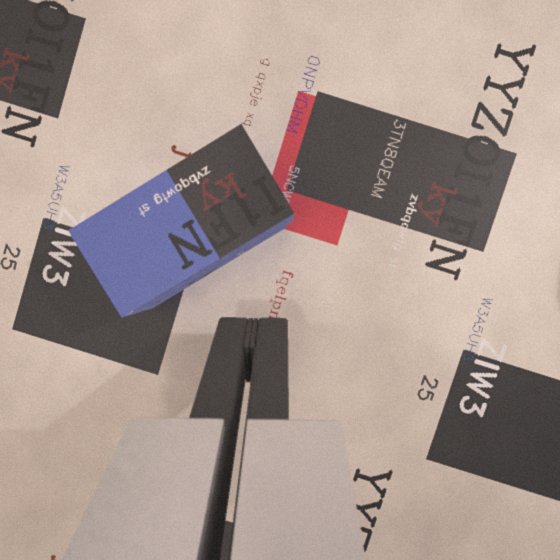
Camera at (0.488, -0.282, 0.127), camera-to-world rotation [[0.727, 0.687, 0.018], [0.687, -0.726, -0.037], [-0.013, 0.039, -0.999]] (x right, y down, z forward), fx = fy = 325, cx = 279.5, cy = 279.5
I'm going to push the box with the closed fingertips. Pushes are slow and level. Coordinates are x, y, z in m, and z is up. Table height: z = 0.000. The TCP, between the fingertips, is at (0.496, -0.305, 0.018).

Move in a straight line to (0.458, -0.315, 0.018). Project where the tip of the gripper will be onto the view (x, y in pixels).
(153, 279)

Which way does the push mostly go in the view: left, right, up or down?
left

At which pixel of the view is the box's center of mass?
(191, 226)

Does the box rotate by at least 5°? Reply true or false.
true

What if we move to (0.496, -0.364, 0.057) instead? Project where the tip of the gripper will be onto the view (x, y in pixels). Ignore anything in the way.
(59, 559)
